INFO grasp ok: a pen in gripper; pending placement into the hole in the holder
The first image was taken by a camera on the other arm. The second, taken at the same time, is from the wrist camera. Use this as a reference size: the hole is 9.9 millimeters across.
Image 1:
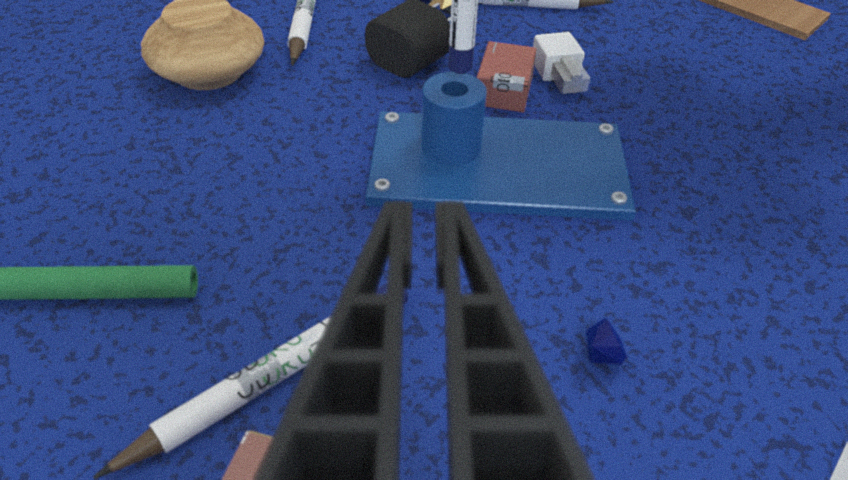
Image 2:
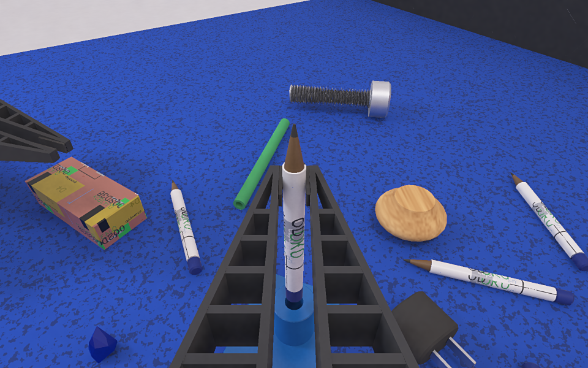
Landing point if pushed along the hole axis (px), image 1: (459, 88)
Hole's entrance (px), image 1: (454, 88)
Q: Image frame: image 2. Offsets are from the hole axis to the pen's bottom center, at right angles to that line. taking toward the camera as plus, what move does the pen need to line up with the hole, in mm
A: -2 mm
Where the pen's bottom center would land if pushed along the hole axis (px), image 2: (294, 304)
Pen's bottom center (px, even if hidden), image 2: (294, 295)
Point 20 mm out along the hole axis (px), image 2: (294, 279)
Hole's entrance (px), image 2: (294, 301)
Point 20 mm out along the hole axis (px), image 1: (457, 38)
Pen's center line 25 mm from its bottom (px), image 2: (294, 265)
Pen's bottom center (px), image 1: (460, 68)
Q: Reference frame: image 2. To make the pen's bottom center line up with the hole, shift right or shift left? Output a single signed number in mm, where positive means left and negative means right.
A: 0
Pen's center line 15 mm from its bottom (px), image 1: (462, 30)
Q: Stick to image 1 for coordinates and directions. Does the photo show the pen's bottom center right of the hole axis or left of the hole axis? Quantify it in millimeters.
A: Right, 2 mm
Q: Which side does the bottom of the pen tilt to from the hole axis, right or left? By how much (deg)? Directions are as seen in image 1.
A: 0°
